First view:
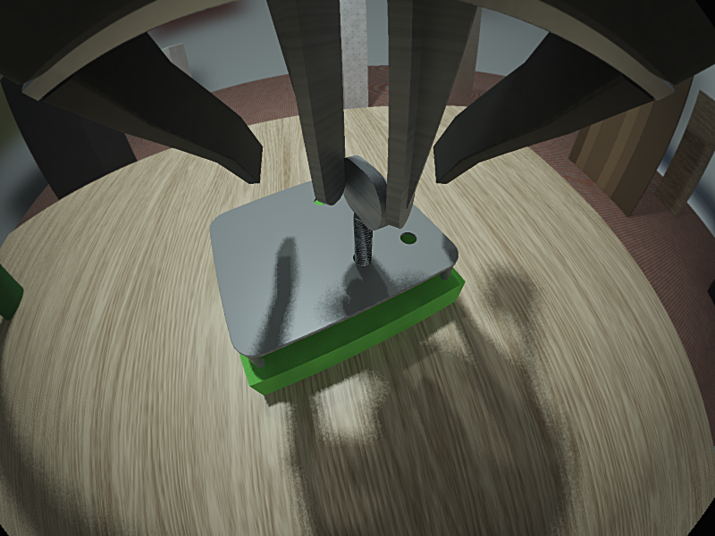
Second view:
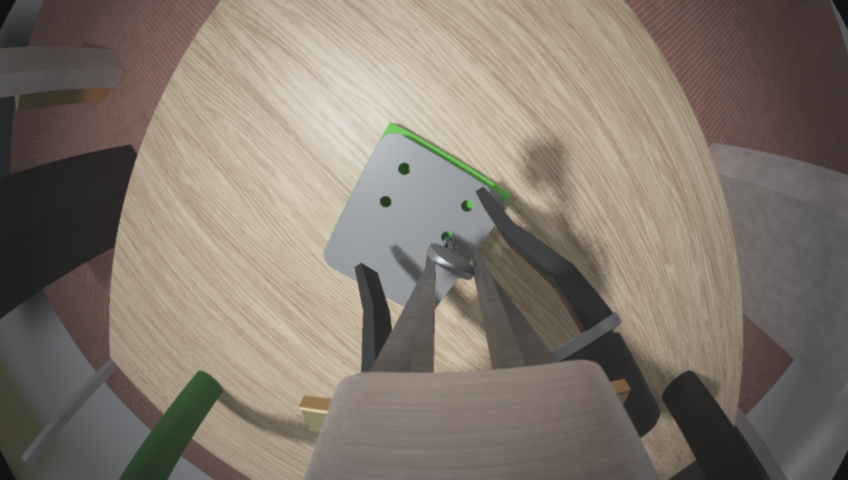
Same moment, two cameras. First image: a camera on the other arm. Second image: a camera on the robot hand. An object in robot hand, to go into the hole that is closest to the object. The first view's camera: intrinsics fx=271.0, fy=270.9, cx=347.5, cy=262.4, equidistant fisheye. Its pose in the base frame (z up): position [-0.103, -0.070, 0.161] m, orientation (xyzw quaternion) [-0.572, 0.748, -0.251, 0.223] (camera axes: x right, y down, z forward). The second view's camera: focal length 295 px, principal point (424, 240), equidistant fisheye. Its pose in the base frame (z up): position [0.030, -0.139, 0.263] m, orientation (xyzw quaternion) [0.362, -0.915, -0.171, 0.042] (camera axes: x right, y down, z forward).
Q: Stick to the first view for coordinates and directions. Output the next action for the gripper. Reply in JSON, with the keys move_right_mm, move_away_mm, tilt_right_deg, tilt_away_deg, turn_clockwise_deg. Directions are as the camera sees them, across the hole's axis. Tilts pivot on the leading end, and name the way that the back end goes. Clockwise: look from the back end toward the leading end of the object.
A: {"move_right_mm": -0.5, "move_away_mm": 3.4, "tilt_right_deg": -1, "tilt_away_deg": -2, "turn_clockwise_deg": 0}
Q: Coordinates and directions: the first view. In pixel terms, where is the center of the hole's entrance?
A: (362, 257)
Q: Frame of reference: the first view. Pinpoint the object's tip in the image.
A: (363, 260)
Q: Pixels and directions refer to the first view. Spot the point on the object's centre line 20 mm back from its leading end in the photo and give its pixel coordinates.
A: (363, 227)
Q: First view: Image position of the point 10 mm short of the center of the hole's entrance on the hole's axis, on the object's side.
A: (361, 243)
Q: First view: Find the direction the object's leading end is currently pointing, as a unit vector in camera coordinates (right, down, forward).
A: [0.04, 0.66, 0.75]
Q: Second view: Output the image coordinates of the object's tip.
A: (449, 241)
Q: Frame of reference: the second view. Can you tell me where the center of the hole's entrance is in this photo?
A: (446, 237)
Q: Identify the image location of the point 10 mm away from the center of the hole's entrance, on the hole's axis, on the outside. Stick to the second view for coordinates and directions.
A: (447, 241)
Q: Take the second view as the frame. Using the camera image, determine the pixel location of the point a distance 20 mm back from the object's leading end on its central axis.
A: (450, 251)
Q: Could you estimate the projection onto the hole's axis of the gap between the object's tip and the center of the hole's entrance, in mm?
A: 1.9 mm
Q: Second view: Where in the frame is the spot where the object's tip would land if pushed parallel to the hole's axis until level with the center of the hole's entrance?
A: (449, 240)
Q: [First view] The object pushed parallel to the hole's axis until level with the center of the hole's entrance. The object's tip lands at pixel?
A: (363, 263)
